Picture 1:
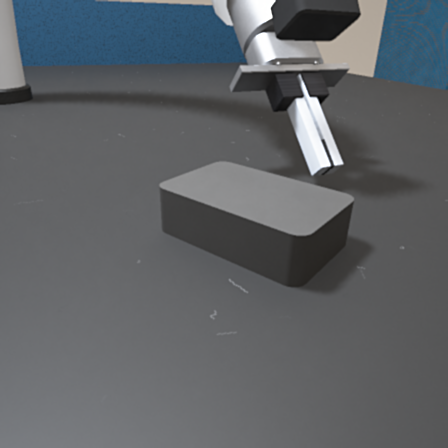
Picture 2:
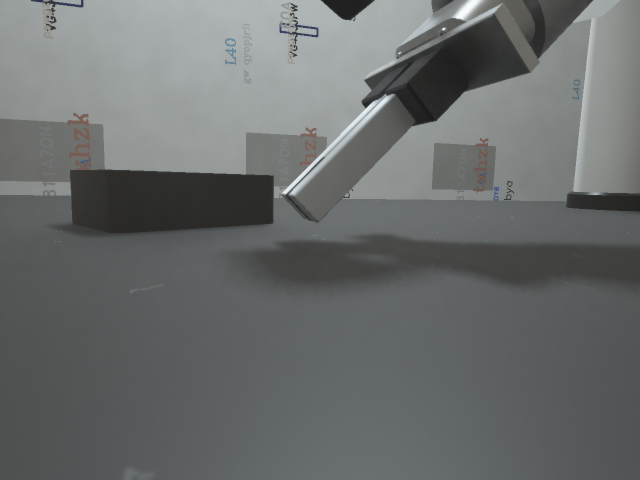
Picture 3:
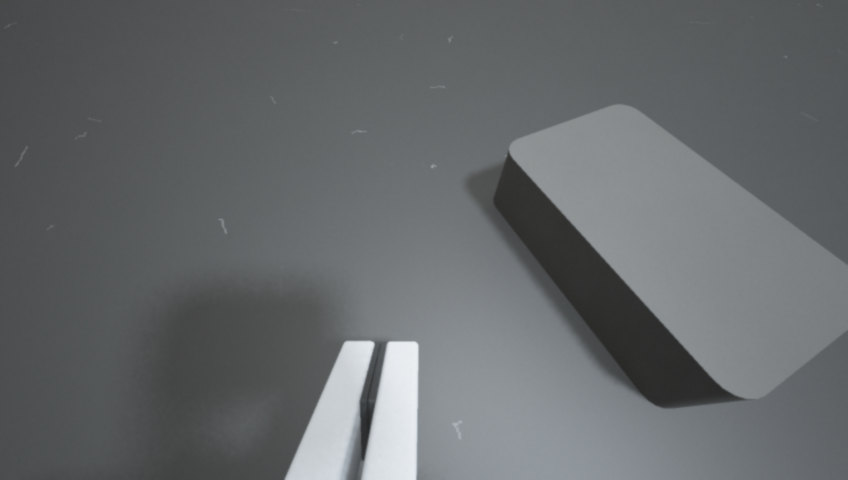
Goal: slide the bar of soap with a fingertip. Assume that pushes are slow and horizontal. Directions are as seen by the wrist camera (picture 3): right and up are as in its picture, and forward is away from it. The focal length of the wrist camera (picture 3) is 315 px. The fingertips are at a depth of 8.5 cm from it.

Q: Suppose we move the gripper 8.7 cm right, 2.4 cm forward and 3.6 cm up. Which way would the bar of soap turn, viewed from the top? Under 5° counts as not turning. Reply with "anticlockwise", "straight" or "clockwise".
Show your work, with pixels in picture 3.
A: The push goes from (381, 365) to (641, 235).
In picture 3, it goes mostly right.
The center of mass is at (640, 233).
The push's line passes through the center of mass.
Pushing right, through the center of mass, slides it with almost no turn.
Answer: straight

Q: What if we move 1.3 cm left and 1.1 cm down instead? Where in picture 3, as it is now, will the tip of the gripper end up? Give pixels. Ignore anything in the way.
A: (333, 405)

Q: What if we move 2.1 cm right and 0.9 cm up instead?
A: (460, 331)

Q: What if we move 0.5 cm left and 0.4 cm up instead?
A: (364, 349)

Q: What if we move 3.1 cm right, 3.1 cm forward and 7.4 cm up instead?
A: (475, 130)

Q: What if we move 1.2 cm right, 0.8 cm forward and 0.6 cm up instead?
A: (426, 334)
